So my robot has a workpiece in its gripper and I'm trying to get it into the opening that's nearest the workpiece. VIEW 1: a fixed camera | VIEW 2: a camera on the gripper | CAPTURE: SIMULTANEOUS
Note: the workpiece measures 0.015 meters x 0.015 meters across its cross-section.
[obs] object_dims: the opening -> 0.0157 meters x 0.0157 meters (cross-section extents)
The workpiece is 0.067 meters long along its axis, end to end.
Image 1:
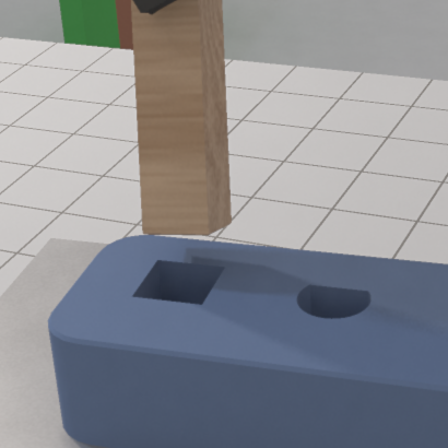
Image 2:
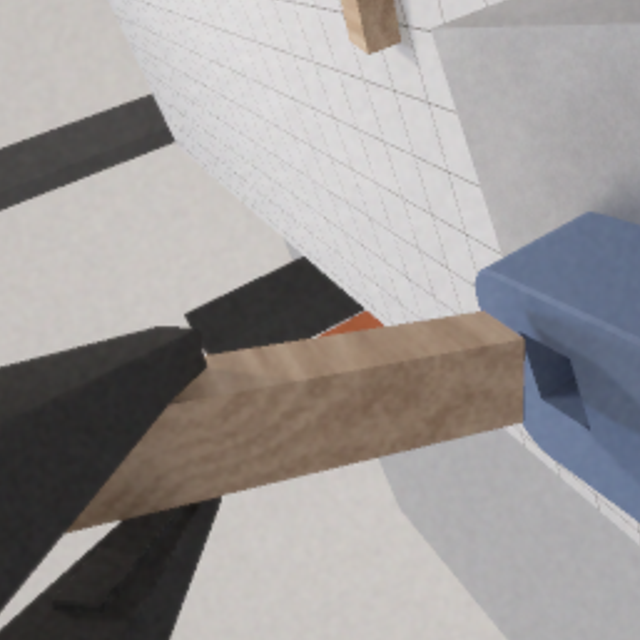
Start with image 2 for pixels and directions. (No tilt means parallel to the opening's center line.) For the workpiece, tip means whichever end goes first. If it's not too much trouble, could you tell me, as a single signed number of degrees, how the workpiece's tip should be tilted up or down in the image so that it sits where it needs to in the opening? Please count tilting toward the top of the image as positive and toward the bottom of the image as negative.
+18°
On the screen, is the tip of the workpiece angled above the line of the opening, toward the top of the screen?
No
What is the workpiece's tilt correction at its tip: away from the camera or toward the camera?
The tip needs 7° toward the camera.
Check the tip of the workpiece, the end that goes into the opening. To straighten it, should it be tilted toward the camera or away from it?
Toward the camera
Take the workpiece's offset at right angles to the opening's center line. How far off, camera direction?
4.6 mm too close to the camera.
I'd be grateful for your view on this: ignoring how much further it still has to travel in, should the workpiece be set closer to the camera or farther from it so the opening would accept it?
farther
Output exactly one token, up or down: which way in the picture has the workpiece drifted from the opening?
up
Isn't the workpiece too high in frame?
Yes
